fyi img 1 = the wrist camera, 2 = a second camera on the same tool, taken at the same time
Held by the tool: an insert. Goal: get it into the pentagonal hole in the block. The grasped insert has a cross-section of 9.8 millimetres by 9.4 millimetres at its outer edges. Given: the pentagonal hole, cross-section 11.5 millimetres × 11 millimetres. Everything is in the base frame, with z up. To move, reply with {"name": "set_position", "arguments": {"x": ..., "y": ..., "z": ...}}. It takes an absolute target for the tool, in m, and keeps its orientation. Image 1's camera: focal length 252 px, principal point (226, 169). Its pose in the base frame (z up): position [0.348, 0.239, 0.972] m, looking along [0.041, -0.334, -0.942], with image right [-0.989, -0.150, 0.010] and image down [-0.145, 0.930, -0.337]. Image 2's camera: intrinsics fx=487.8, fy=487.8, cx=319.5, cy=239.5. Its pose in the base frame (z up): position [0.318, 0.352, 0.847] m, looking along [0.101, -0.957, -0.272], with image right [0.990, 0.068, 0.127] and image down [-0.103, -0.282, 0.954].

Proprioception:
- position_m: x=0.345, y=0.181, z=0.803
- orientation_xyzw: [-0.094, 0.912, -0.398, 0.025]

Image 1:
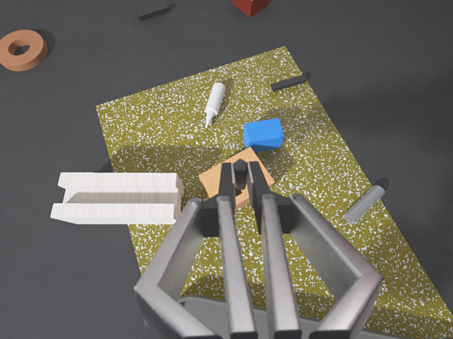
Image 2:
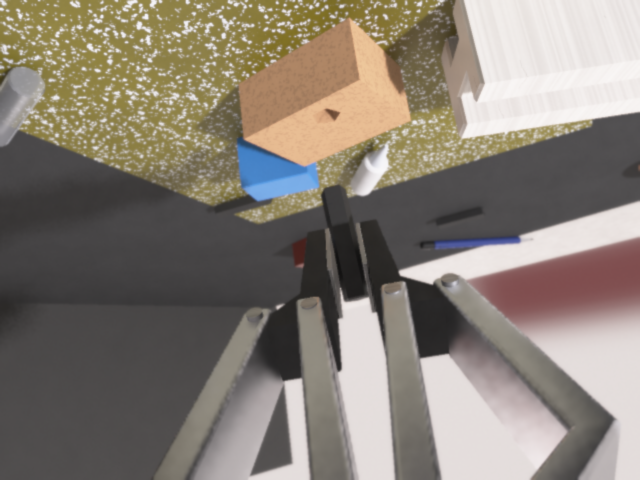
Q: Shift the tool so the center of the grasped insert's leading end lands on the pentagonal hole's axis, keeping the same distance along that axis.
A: {"name": "set_position", "arguments": {"x": 0.347, "y": 0.177, "z": 0.803}}
